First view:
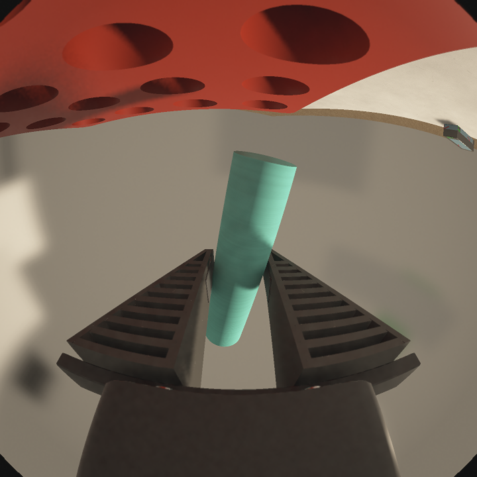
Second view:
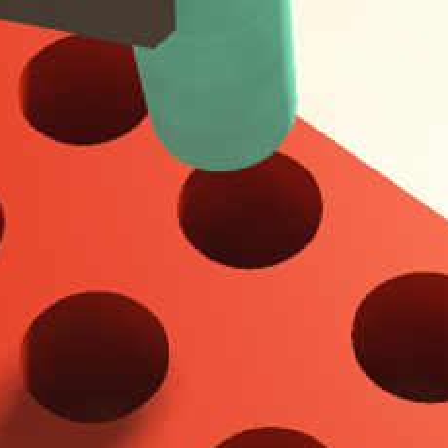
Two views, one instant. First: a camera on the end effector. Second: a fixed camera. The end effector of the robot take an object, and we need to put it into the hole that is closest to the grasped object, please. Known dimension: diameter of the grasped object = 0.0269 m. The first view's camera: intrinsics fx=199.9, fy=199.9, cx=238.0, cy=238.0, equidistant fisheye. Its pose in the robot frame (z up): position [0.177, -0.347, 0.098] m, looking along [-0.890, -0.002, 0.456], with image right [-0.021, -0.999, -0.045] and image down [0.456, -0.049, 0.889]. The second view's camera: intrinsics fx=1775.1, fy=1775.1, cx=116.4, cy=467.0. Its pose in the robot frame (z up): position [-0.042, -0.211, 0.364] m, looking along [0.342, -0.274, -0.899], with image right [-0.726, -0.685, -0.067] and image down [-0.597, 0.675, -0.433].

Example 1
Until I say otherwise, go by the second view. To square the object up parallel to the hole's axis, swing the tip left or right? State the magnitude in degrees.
4 degrees left
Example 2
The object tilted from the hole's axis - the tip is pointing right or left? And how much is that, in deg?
4 degrees right
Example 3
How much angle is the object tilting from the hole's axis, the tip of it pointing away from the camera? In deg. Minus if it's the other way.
8
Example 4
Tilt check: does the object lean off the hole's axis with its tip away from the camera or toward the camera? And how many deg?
8 degrees away
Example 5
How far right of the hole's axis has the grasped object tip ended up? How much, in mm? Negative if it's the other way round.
-5
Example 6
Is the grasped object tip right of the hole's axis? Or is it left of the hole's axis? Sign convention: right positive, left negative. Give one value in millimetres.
-5
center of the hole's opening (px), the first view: (275, 86)
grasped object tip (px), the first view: (265, 157)
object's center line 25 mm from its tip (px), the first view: (252, 211)
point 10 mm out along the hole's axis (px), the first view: (274, 108)
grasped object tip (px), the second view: (223, 104)
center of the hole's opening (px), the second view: (250, 207)
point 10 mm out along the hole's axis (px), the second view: (250, 177)
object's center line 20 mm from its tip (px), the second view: (214, 46)
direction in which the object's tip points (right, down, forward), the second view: [0.13, 0.30, 0.94]
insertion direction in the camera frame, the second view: [0.07, 0.43, 0.90]
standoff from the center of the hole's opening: 33 mm
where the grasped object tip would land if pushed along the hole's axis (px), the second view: (225, 206)
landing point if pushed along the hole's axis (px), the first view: (269, 83)
